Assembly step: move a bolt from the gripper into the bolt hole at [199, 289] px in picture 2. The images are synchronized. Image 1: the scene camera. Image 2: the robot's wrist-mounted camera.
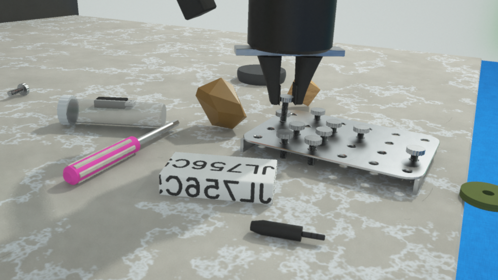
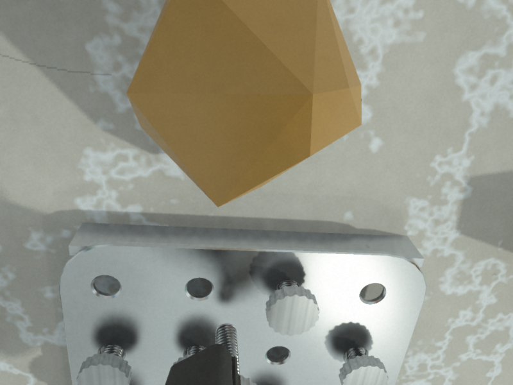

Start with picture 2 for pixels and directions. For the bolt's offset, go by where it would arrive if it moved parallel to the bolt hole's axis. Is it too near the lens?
No
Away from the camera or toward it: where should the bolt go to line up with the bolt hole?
Toward it
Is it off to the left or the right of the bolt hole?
right
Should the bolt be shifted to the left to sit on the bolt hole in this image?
Yes
